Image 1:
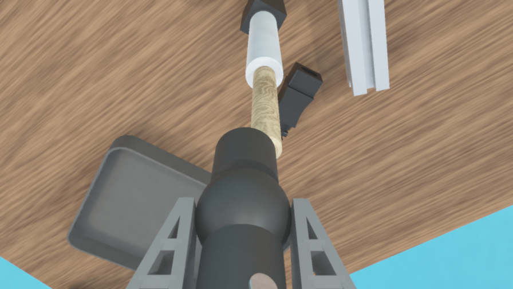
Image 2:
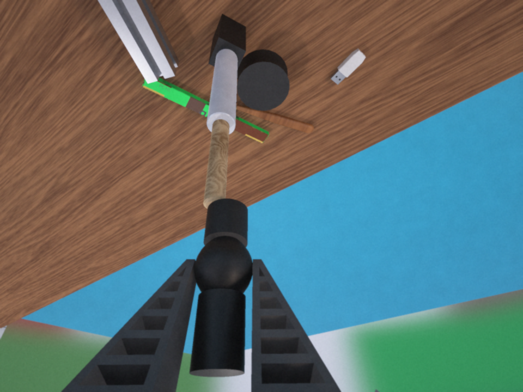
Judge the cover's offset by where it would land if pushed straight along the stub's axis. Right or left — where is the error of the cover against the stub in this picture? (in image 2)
Right

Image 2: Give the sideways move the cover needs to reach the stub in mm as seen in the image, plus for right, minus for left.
-7.0 mm

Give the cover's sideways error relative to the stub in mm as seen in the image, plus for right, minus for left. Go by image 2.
+7.0 mm
